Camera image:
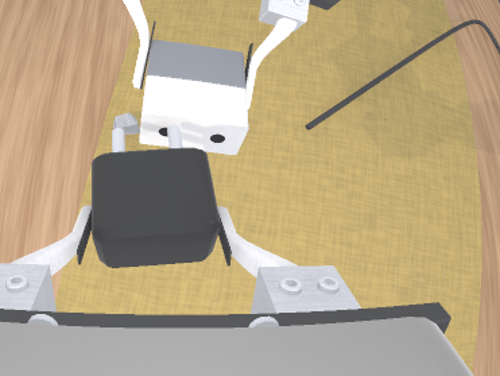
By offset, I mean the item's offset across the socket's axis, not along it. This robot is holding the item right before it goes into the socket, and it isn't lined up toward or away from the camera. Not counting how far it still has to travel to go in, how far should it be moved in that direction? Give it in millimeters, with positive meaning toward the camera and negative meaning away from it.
-7.3 mm

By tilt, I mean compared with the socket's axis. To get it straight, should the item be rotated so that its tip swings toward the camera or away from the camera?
Toward the camera

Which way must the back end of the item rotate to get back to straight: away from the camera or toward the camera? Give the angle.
Away from the camera, 5°

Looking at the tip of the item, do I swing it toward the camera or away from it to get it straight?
Toward

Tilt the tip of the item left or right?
Right

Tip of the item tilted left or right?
Left

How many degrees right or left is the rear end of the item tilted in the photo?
9° right.

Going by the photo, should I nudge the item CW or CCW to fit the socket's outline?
Nudge it 4° CW.

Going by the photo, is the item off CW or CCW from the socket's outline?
It's off 4° CCW.

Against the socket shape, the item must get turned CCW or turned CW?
CW

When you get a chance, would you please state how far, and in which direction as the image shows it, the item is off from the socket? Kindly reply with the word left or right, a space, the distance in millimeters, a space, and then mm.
left 16.5 mm

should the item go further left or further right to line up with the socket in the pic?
further right

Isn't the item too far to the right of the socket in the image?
No
